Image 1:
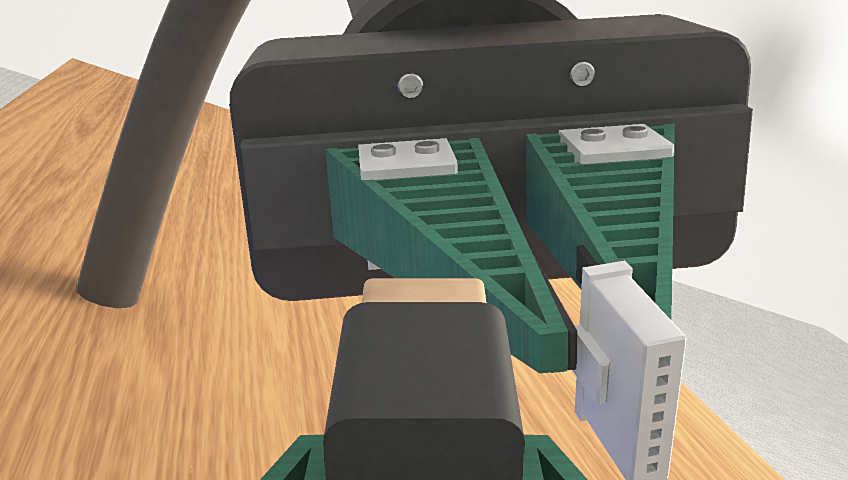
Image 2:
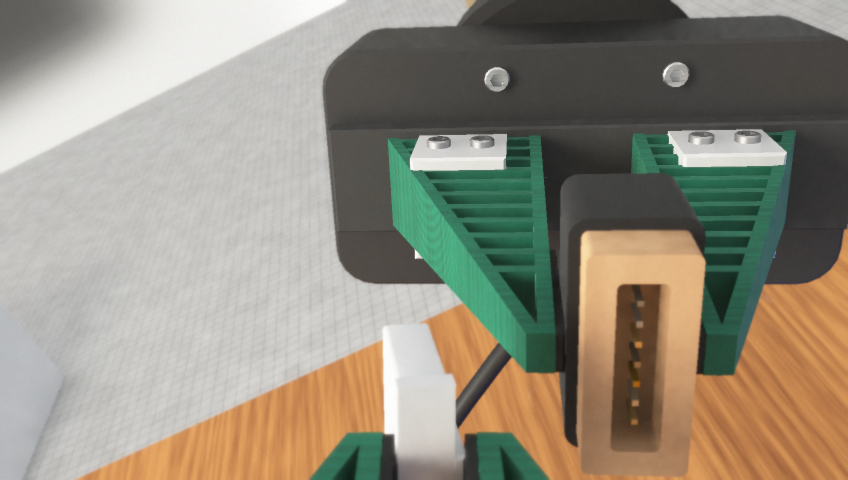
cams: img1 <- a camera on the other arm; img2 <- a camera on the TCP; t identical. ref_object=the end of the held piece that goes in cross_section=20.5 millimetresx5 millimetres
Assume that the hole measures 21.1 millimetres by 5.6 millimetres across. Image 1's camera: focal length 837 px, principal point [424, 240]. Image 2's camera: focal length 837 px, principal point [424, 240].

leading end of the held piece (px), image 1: [657, 416]
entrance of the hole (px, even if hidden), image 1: [424, 391]
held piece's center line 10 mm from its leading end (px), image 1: [617, 364]
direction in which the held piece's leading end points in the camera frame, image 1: [0.25, 0.45, -0.86]
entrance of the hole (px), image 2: [639, 371]
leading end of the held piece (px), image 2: [406, 405]
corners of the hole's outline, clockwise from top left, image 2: [617, 283], [671, 283], [659, 452], [610, 451]
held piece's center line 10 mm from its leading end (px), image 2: [418, 455]
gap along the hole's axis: 1.0 mm
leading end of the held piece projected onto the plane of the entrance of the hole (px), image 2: [407, 400]
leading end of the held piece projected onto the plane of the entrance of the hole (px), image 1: [660, 422]
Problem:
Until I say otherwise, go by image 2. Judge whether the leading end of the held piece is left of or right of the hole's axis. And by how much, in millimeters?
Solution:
25.9 mm left
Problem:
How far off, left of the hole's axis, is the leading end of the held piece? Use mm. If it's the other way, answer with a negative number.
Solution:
25.9
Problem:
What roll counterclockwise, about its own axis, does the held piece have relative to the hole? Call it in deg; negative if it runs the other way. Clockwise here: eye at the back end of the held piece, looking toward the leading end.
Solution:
-3
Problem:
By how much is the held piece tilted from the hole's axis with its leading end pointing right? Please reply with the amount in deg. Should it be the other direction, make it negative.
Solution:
-14
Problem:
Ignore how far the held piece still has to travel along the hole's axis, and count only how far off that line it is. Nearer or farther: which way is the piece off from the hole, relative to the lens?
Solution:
Farther
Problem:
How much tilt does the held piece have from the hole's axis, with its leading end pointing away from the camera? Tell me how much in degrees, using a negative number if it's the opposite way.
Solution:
1
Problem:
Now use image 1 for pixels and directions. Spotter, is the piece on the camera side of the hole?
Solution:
No
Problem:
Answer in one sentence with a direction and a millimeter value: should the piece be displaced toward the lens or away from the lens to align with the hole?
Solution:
It should be displaced 9.9 mm toward the lens.
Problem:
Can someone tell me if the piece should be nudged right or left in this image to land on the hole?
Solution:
It should be nudged left.
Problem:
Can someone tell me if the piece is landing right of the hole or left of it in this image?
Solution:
It's landing right of it.
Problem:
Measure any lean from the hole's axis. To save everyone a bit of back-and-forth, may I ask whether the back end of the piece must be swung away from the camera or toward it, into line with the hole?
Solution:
Away
